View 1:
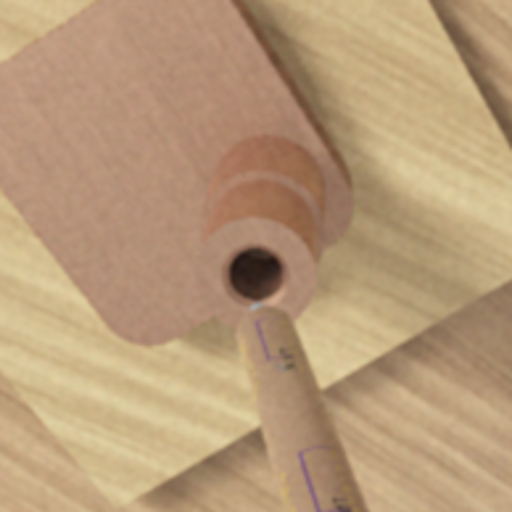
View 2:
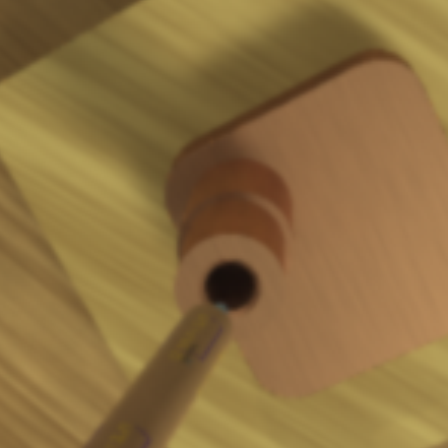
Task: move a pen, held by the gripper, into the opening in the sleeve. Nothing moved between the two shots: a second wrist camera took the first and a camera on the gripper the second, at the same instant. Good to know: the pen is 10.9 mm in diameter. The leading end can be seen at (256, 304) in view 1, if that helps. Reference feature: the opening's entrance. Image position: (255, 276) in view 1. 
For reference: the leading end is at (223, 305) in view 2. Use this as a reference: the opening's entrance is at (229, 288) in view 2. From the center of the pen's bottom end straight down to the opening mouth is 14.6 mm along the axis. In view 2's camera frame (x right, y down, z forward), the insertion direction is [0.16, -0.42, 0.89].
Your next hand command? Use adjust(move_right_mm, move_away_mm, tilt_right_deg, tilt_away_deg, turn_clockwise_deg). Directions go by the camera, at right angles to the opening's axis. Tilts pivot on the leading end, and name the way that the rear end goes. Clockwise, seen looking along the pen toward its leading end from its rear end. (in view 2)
adjust(0.8, 0.9, 9, 0, 0)
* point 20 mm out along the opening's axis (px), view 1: (250, 309)
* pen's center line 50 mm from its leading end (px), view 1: (291, 408)
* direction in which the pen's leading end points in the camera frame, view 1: [-0.27, -0.44, 0.86]
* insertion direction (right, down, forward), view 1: [-0.11, -0.44, 0.89]
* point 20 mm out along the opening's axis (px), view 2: (225, 318)
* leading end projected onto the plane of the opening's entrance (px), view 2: (226, 284)
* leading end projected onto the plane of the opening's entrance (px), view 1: (260, 280)
